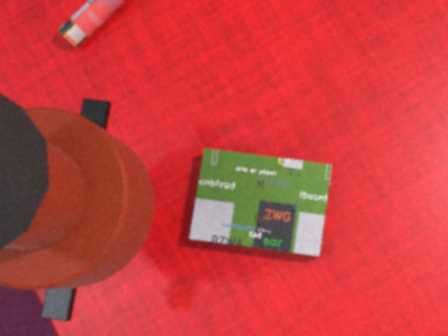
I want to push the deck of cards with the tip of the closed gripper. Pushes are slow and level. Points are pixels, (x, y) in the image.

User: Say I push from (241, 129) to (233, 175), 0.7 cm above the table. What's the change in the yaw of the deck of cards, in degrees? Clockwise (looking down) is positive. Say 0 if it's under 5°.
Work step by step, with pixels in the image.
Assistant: In the image, it goes mostly down.
The center of mass is at (262, 202).
The push's line passes left of the center of mass.
Pushing down, left of the center of mass, turns it counterclockwise.
Answer: -18
